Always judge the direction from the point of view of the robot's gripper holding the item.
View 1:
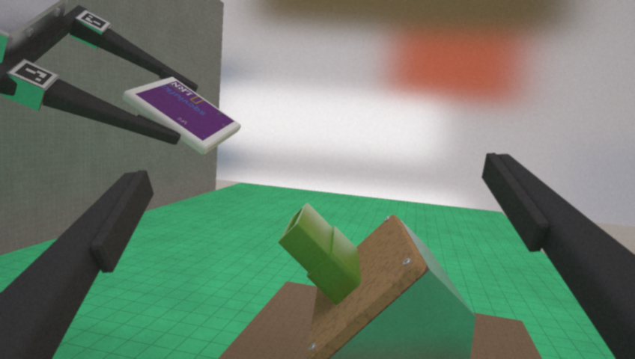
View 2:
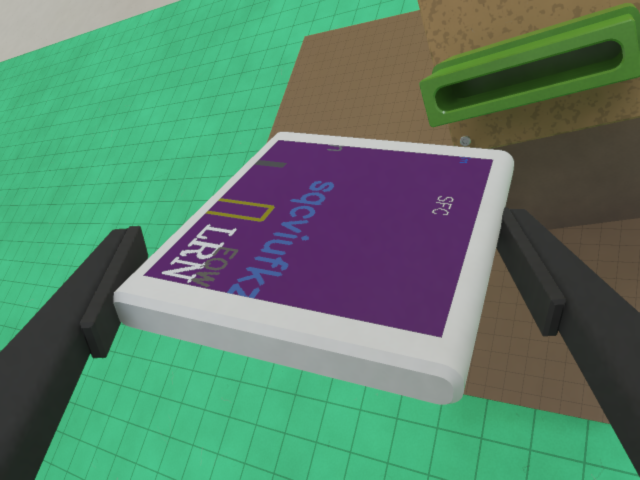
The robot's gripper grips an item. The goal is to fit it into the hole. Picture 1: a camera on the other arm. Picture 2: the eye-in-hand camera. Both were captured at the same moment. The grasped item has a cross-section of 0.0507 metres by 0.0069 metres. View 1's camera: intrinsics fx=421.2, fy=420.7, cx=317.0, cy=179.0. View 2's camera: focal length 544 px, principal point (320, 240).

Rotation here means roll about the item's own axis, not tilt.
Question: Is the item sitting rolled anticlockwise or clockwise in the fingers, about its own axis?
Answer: anticlockwise
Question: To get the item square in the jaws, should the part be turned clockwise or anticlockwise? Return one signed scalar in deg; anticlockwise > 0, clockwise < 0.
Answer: -2.8
